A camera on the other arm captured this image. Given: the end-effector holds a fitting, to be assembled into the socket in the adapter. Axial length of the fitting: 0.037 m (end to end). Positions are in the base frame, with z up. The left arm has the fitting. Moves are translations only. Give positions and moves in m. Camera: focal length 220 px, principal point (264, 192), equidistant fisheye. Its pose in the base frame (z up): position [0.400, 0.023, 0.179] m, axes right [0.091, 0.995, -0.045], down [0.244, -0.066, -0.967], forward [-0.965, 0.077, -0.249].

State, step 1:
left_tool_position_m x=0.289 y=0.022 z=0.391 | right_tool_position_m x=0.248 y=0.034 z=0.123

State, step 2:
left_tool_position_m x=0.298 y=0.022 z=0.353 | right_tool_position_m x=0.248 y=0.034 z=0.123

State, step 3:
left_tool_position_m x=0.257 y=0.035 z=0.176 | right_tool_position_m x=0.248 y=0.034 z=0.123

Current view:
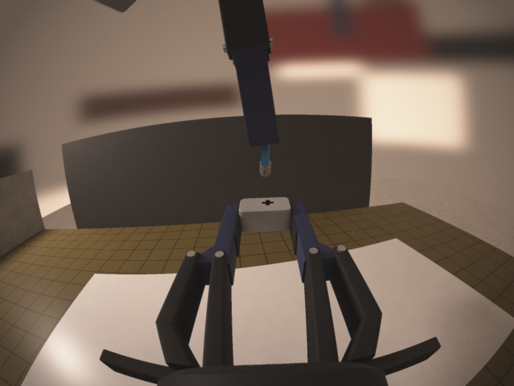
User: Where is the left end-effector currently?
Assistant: x=0.257 y=0.035 z=0.176
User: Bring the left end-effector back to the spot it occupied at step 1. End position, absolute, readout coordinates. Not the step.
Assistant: x=0.289 y=0.022 z=0.391
